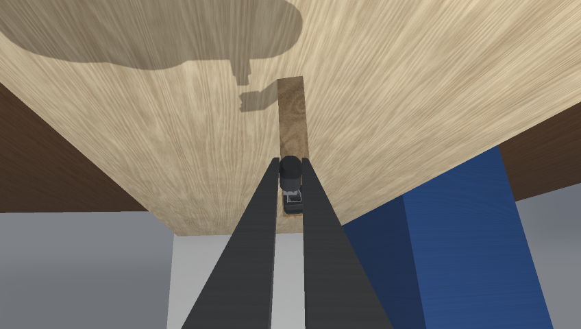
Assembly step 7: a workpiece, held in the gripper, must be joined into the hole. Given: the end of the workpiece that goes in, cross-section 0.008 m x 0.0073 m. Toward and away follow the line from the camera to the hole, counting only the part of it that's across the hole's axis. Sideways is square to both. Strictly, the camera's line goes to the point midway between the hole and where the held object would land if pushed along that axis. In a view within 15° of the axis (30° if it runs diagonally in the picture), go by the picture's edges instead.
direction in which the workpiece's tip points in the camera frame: [-0.01, 0.43, 0.90]
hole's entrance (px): (294, 195)
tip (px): (290, 189)
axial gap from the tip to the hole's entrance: 0.012 m
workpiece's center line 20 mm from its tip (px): (290, 176)
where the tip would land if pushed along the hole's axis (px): (292, 194)
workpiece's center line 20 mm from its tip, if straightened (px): (285, 179)

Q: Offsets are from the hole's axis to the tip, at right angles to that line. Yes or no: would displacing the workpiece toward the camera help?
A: Yes

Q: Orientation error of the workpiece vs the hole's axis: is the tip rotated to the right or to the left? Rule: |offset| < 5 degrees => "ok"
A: left
